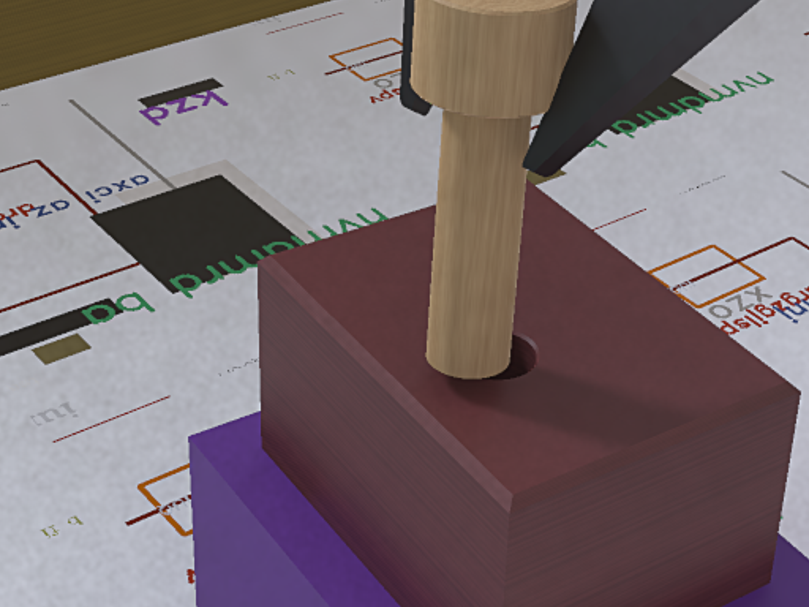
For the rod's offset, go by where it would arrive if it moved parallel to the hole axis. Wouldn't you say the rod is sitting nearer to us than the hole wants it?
Yes
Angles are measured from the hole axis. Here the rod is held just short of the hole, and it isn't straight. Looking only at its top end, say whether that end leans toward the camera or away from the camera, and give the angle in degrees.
Away from the camera, 6°
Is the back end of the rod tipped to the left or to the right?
right
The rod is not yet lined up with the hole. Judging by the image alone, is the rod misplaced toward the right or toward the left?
Toward the left
